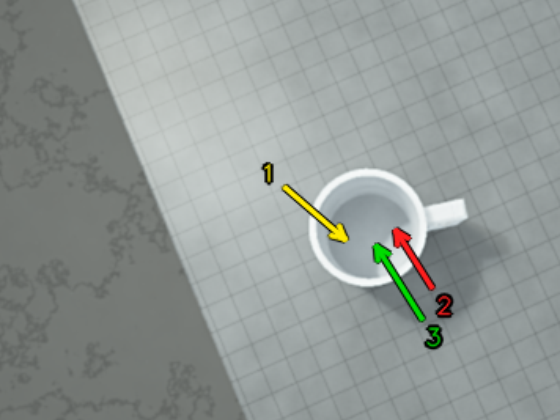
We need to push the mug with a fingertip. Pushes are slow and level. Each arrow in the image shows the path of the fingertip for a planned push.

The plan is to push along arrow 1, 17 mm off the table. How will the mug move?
It slides, and turns counterclockwise by about 15° (seen from above).
